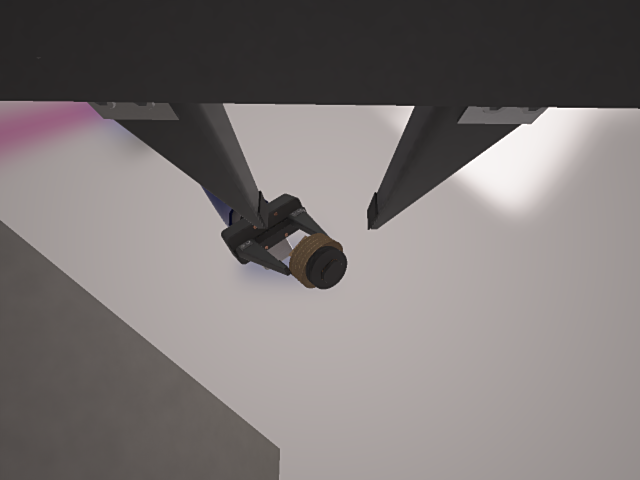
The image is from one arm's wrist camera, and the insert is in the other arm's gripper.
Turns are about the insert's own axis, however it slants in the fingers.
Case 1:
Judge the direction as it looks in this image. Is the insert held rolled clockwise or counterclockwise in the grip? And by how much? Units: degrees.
18° counterclockwise
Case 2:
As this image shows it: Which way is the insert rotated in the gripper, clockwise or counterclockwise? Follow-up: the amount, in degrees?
18° counterclockwise
